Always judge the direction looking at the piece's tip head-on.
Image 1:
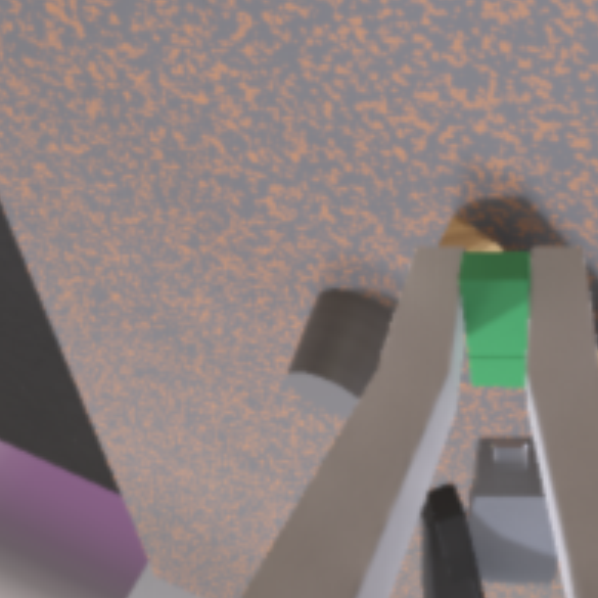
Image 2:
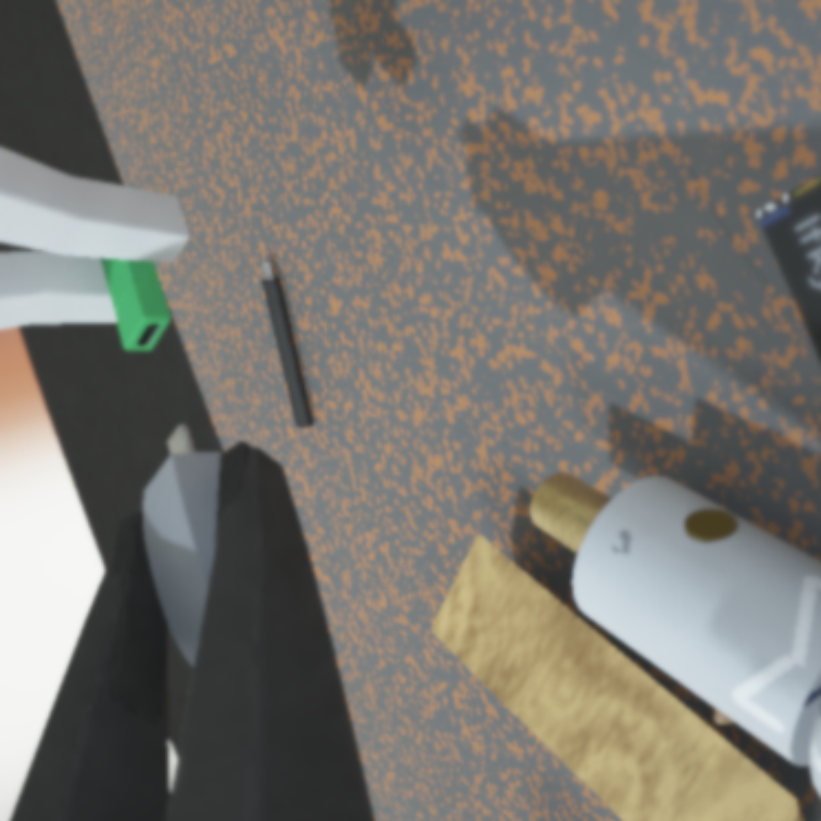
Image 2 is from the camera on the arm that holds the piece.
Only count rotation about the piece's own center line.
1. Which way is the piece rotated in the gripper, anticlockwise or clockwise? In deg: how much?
23 degrees clockwise

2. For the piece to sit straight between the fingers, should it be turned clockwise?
No

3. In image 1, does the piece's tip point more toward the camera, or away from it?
Toward
